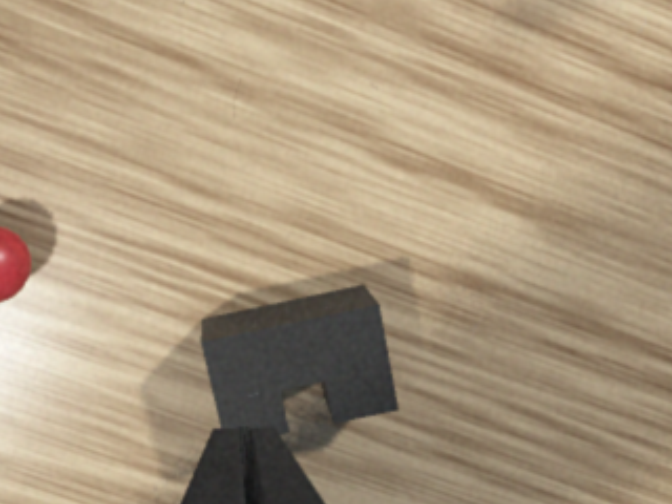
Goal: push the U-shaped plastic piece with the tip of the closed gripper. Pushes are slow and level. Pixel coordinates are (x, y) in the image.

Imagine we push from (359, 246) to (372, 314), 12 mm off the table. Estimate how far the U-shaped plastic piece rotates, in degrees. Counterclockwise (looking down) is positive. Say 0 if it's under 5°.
-15
